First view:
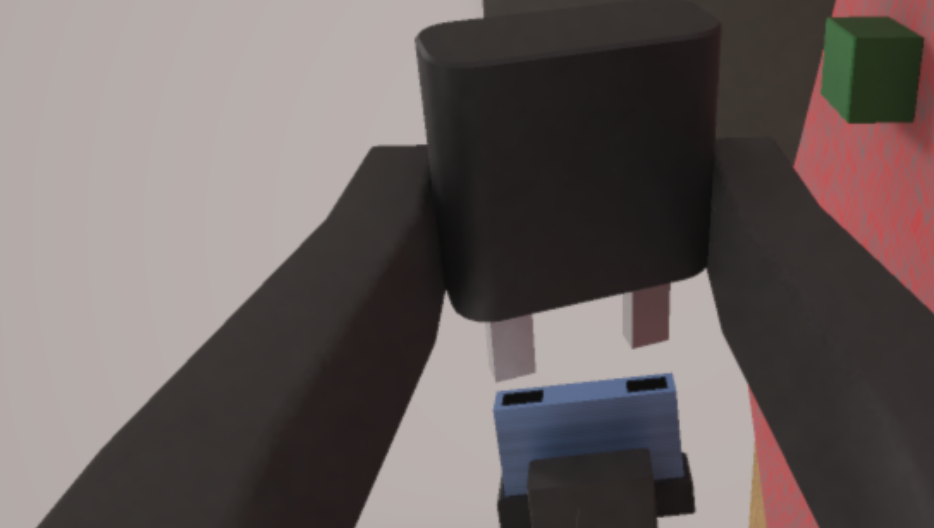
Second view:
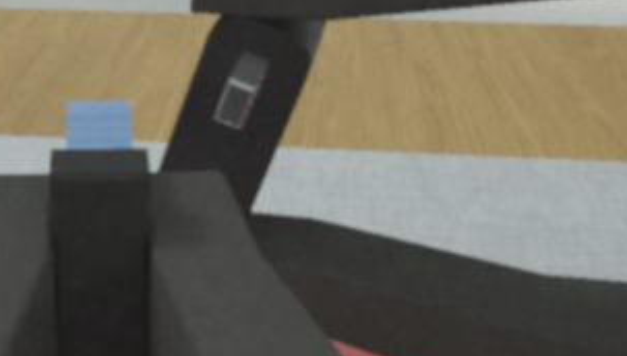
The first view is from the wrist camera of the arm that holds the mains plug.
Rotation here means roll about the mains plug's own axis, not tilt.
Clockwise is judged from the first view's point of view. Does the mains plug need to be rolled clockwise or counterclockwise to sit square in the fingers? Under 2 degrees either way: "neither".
clockwise
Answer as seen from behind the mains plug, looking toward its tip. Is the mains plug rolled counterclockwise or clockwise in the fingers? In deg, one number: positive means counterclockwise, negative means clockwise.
+18.0
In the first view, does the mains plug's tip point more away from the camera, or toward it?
away
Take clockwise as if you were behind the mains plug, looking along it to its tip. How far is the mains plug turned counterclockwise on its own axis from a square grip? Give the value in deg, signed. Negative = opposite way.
+18.0
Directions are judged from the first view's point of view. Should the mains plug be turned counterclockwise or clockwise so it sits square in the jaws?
clockwise
